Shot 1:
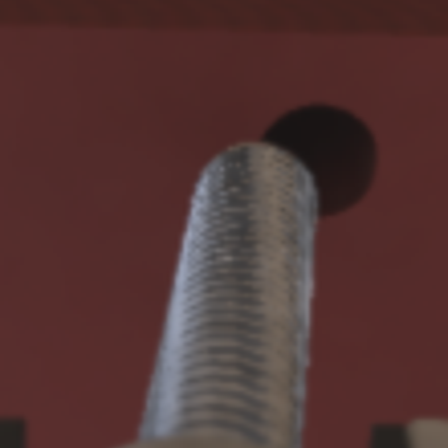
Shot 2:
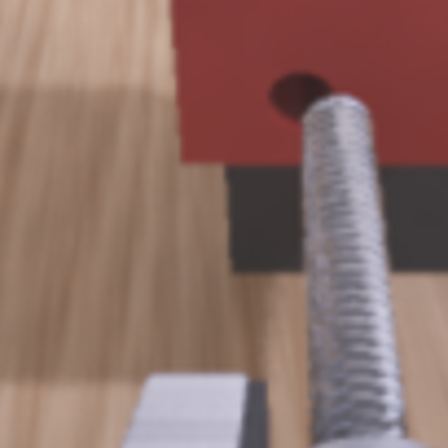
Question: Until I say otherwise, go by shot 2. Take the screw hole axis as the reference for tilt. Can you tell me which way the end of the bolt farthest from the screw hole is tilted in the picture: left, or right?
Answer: Right
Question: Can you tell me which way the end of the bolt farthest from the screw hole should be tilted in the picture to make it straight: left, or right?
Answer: Left
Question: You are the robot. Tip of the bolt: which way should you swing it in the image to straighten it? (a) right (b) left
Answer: a
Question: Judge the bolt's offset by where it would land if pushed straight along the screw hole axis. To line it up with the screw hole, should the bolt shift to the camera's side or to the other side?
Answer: the other side
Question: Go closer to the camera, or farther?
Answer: Farther.
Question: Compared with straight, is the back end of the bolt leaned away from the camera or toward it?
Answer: Away from the camera
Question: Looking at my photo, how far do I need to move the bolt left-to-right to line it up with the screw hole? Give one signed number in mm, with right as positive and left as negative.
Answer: -5.2 mm
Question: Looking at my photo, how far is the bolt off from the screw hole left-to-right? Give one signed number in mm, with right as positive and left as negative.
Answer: +5.2 mm
